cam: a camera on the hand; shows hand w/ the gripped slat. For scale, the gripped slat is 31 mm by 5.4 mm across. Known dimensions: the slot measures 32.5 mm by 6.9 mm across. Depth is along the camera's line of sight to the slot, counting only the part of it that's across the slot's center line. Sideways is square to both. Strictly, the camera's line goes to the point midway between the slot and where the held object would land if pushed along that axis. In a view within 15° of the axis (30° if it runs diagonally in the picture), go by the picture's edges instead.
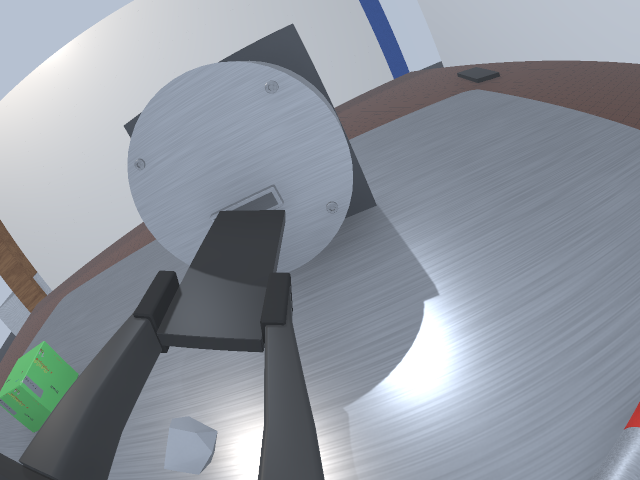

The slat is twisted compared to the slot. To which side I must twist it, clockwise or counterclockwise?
Counterclockwise
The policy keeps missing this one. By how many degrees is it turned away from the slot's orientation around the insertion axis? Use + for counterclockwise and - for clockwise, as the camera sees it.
-25°
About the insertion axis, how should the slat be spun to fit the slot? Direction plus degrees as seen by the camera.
CCW 25°
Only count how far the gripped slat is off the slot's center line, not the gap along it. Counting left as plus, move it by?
3.9 mm
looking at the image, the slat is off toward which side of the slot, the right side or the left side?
the right side
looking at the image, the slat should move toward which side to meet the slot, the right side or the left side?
the left side
